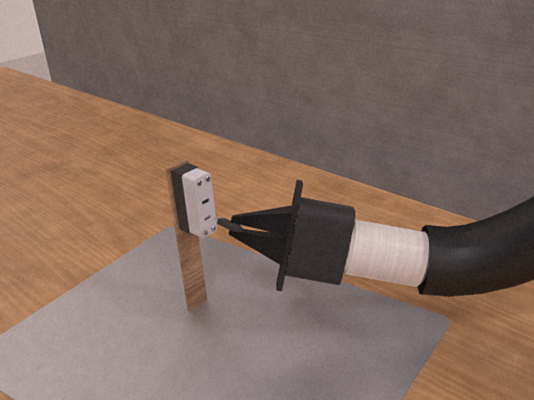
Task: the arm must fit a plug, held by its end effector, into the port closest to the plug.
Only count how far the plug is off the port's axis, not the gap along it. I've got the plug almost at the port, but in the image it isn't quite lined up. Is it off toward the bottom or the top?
top
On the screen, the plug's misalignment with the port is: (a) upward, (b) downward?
(a) upward
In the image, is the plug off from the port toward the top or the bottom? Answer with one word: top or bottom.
top
